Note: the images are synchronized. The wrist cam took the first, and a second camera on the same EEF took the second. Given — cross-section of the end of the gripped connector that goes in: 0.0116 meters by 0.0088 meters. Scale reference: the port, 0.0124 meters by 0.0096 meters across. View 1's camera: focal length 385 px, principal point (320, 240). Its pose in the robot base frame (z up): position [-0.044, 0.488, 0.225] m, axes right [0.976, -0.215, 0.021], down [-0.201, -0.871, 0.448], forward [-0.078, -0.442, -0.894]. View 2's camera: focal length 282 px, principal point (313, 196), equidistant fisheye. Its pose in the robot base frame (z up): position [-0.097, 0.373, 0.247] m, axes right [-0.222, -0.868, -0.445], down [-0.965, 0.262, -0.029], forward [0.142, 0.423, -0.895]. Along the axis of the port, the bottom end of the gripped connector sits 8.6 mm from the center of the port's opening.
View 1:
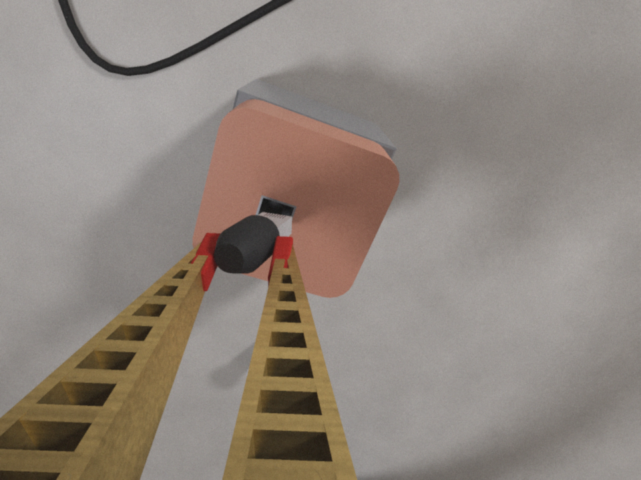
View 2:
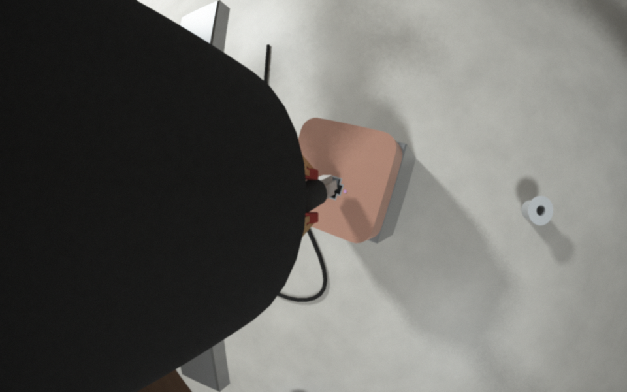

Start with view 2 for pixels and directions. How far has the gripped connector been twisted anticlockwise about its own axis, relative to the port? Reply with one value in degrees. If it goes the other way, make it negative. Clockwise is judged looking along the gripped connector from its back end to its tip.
17
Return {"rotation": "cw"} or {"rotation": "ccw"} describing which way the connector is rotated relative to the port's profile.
{"rotation": "ccw"}
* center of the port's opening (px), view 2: (332, 187)
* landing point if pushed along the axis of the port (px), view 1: (279, 213)
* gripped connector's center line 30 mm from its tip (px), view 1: (238, 251)
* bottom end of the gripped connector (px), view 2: (328, 184)
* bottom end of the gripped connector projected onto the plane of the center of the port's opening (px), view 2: (334, 185)
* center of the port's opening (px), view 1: (275, 211)
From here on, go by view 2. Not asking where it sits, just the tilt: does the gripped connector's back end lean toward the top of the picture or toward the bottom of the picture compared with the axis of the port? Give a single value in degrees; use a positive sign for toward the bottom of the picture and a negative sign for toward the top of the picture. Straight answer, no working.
19
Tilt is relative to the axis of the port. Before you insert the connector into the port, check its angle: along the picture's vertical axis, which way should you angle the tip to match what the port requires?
Down
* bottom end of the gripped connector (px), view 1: (277, 222)
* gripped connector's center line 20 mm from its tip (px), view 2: (311, 193)
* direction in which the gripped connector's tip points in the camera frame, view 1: [0.28, -0.33, 0.90]
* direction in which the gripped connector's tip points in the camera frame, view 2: [0.51, -0.28, 0.81]
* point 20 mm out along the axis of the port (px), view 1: (271, 233)
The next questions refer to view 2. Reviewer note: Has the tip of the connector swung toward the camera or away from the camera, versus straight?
The tip has swung 3° toward the camera.
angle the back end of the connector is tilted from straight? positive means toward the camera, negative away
-3°
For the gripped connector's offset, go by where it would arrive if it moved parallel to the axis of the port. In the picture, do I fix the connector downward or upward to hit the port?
Fix it downward in the picture.
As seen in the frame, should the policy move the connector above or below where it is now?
Below
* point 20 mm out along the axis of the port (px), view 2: (318, 185)
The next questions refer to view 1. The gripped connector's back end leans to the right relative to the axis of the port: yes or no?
no
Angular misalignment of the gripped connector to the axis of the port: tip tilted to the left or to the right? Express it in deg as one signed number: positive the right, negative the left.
19
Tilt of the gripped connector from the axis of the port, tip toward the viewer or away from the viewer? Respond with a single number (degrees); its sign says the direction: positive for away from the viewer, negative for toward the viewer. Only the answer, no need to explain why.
2
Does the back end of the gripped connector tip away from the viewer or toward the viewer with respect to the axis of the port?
toward
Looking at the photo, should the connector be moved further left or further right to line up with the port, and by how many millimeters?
Further left, 1.4 mm
